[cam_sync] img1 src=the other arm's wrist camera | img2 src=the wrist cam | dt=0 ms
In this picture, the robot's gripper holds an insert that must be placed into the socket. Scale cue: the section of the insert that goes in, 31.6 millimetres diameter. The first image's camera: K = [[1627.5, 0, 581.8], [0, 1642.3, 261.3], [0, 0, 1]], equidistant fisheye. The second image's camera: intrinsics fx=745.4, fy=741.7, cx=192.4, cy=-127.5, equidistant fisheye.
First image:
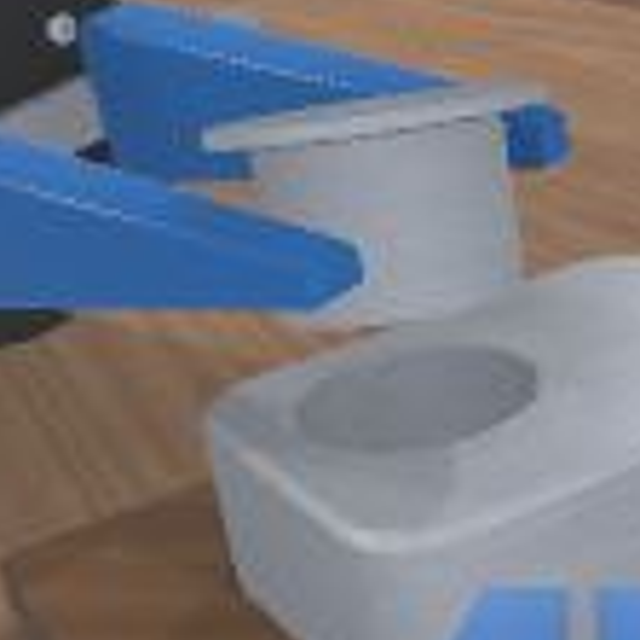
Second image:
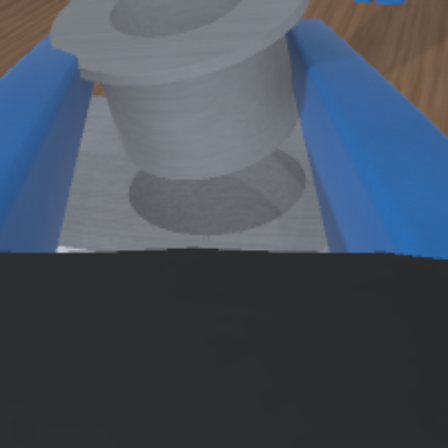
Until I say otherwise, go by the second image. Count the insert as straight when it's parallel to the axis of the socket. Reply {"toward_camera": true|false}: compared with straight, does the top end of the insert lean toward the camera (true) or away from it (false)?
{"toward_camera": true}
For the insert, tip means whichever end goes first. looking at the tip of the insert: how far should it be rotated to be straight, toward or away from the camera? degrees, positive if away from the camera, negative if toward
-7°
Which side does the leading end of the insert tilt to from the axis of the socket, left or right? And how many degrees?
Right, 8°
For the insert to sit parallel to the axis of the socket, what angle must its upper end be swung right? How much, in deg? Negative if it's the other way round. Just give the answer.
8
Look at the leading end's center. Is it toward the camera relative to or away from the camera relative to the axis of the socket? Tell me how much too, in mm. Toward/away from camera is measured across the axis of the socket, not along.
0 mm
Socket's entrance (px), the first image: [416, 395]
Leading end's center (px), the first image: [400, 299]
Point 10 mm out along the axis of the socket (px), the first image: [403, 323]
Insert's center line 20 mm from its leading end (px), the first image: [376, 140]
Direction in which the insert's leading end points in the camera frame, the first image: [0.13, 0.98, 0.16]
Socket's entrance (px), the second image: [216, 183]
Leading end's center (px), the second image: [210, 121]
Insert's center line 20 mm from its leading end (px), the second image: [183, 24]
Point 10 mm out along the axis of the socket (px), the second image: [212, 137]
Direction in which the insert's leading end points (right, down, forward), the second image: [0.23, 0.94, 0.27]
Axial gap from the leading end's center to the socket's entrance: 13 mm
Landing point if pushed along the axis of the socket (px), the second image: [216, 183]
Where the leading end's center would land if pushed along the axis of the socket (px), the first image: [416, 395]
